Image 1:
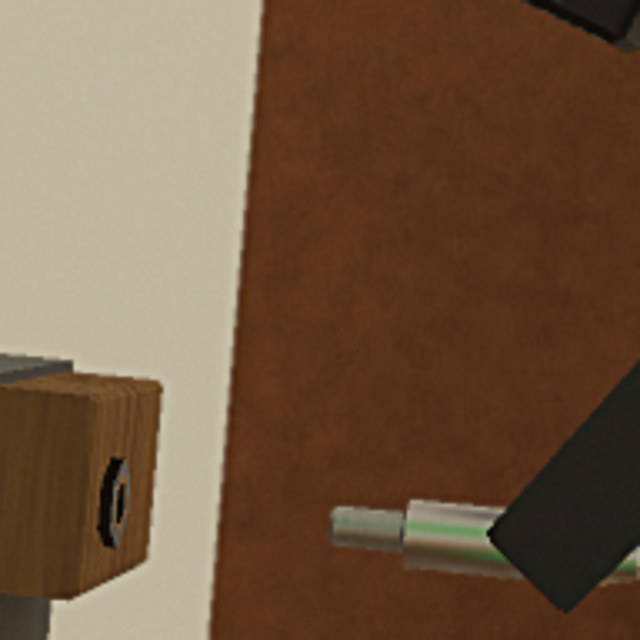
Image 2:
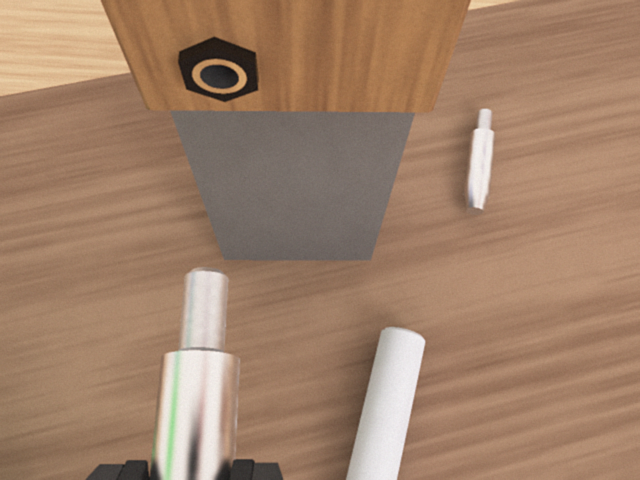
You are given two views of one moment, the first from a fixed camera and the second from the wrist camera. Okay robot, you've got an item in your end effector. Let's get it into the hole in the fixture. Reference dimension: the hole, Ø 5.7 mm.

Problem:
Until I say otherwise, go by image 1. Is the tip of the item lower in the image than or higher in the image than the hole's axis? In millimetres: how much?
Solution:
0 mm
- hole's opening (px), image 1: (120, 503)
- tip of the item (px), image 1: (330, 525)
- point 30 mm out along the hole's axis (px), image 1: (328, 525)
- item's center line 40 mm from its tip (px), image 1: (615, 555)
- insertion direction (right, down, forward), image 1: [-0.98, -0.06, 0.18]
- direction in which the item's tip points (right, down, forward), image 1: [-0.98, -0.06, 0.18]
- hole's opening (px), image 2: (219, 76)
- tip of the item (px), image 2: (206, 272)
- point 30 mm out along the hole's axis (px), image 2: (206, 269)
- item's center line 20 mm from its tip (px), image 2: (195, 437)
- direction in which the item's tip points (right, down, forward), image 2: [-0.01, -0.93, 0.38]
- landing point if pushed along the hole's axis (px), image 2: (220, 76)
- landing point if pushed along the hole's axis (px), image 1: (120, 503)

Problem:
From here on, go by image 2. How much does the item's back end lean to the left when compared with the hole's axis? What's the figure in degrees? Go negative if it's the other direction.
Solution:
0

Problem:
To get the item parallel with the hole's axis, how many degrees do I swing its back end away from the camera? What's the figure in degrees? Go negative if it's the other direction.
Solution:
0
